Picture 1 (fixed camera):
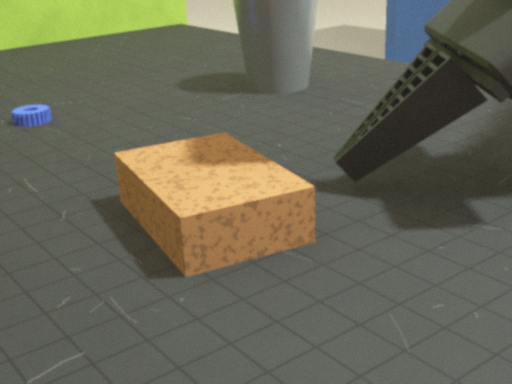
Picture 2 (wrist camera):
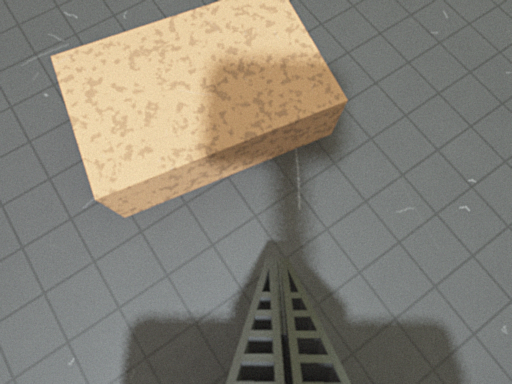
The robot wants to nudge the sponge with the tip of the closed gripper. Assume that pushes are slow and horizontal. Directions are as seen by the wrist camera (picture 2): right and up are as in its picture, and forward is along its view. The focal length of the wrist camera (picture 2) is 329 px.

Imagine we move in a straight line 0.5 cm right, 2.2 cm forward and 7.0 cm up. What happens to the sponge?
It slides, and turns counterclockwise by about 15° (seen from above).

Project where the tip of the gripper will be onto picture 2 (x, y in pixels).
(283, 114)

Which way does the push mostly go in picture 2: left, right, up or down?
up

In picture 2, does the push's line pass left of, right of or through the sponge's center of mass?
Right of it
